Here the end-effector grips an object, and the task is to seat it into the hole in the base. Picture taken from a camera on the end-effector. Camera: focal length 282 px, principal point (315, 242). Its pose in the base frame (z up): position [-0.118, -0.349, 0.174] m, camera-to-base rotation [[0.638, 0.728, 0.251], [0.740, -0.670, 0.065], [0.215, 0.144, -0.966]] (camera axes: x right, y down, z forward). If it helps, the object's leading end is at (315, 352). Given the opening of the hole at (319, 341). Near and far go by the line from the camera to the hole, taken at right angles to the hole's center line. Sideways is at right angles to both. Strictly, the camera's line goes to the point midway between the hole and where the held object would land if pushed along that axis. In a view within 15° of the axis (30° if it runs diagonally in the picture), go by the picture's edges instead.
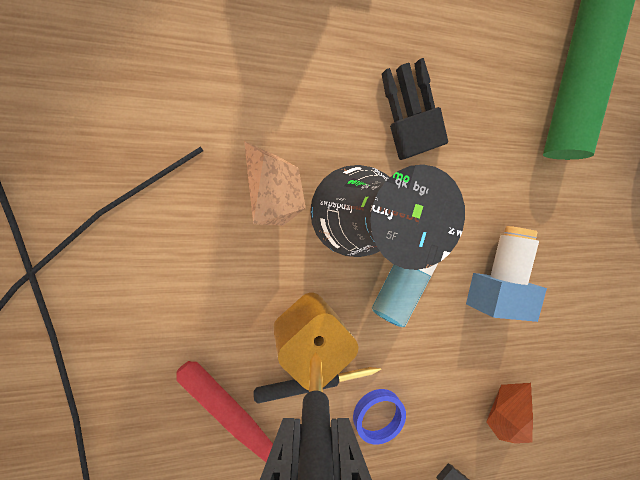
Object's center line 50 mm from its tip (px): (315, 440)
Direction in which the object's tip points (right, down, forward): [0.00, -0.15, 0.99]
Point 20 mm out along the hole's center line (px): (329, 362)
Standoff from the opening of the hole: 15.0 mm
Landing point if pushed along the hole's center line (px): (309, 338)
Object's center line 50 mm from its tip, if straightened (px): (350, 437)

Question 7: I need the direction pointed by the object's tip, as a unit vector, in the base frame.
[0.14, 0.17, -0.98]

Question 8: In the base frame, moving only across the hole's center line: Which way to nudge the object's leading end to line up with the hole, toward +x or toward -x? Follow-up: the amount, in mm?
+x, 5.4 mm

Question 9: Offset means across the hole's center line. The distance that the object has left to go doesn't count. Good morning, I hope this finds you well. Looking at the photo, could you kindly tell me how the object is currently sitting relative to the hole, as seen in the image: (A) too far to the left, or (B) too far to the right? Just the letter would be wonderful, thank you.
A

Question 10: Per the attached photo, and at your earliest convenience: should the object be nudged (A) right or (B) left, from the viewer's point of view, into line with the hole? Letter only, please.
A

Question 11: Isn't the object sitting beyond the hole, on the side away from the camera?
No

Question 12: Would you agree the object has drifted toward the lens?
Yes

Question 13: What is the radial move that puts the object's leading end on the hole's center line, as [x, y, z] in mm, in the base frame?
[5.4, 2.2, 0.0]

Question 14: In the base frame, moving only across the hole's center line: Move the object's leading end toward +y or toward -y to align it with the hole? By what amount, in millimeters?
+y, 2.2 mm
